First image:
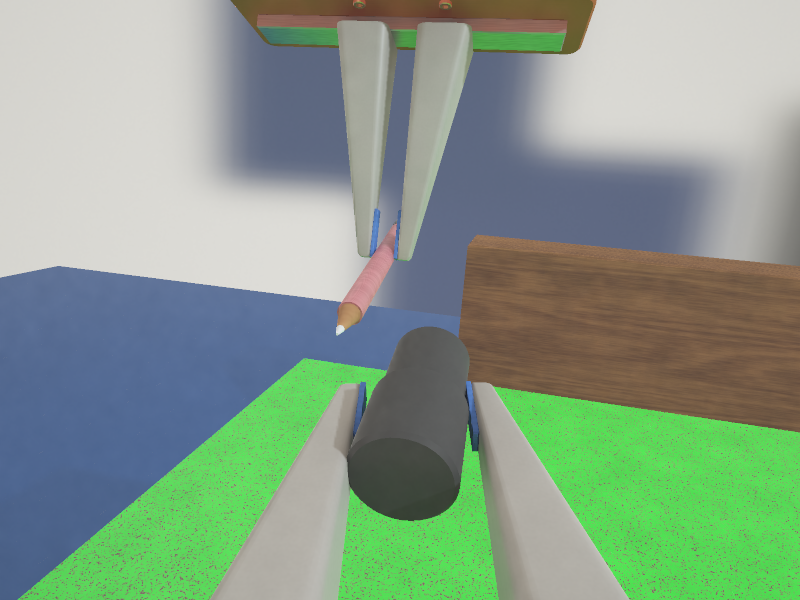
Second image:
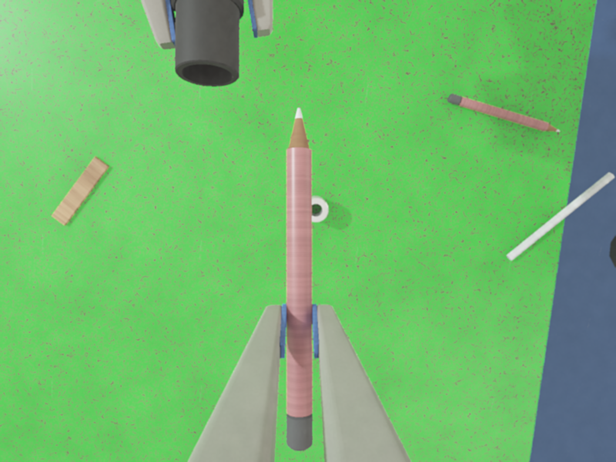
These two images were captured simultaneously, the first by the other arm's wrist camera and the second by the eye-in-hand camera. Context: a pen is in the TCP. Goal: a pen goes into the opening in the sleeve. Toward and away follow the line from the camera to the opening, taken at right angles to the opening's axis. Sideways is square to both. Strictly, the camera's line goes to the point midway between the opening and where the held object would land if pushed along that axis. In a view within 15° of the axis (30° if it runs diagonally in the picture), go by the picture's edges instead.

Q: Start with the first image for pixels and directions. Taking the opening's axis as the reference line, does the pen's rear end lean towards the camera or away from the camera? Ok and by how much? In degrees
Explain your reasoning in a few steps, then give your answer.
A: Leading end at (337, 334)
50 mm back along its center line: (374, 272)
If it were straight, that would be at (374, 270)
The difference has a component of 2.1 px away from the camera
At about 2.32 px/mm, that's 2.1 / 2.32 = 0.9 mm
Its rear end leans asin(0.9 / 50) = 1° that way, so its leading end points towards the camera
Answer: away, 1 degree

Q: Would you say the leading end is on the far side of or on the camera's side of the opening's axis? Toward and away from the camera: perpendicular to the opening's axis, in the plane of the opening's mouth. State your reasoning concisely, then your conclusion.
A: The first image: leading end at (337, 334), opening at (431, 358)
The second image: leading end at (298, 108), opening at (207, 75)
Let g be the gap along the axis, d the offset away from the first image's camera, and s the offset to the right in the first image
s ≈ -28.1 mm
In the first image it looks -0.1 mm out along the axis: 0.54 g - 0.83 d - 0.14 s = -0.1
In the second image it looks 7.9 mm out along the axis: 0.92 g + 0.32 d + 0.2 s = 7.9
Solving: g = 10.6 mm, d = 11.8 mm
Answer: far side

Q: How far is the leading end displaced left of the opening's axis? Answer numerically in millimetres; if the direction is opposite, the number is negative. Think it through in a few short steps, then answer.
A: Leading end at (337, 334), opening at (431, 358)
Gap along the axis ≈ 10.5 mm
Pushed straight in, it lands at (326, 352)
Its miss has a component of 99.5 px left
Scale that way ≈ 3.54 px/mm
Offset = 99.5 / 3.54 = 28.1 mm
Answer: 28.1
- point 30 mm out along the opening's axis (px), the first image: (444, 310)
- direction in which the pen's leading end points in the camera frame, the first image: [-0.18, 0.41, -0.89]
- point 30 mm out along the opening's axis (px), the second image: (206, 164)
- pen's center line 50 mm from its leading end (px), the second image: (299, 256)
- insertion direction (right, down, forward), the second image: [0.00, -1.00, 0.05]
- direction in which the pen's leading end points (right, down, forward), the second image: [0.00, -1.00, 0.03]
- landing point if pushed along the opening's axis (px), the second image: (298, 78)

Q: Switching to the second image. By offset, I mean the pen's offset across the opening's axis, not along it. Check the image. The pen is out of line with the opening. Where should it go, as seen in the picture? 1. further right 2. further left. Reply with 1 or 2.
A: 2

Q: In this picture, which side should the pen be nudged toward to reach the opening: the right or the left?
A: It should be nudged toward the left.
